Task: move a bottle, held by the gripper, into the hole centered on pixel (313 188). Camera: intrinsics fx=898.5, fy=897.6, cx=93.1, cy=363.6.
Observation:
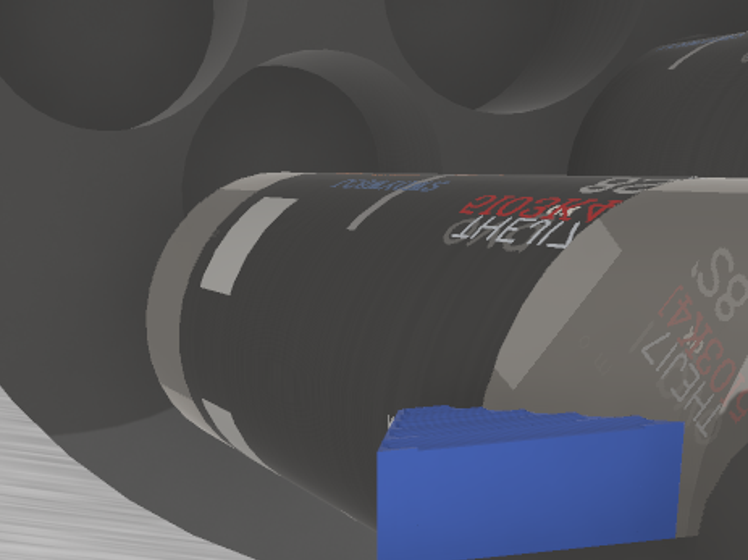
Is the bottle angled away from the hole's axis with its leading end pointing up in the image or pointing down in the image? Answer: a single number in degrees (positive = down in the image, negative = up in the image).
7
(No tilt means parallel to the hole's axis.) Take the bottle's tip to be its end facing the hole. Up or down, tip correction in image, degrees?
Up 7°
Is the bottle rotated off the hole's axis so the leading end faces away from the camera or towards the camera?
Towards
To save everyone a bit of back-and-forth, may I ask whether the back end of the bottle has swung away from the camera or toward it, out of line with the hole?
Away
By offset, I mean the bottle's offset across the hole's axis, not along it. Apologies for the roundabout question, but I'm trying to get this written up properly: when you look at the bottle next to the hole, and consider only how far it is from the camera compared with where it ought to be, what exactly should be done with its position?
Move it farther from the camera
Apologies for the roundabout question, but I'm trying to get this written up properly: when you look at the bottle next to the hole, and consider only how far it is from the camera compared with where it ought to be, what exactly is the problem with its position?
It's too close to the camera
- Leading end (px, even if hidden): (267, 310)
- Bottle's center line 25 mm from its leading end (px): (332, 328)
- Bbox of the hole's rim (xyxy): [182, 50, 442, 318]
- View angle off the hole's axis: 17°
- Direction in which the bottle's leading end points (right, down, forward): [-0.35, -0.20, 0.92]
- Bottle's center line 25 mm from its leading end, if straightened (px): (298, 332)
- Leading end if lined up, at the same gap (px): (338, 192)
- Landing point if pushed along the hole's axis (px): (248, 297)
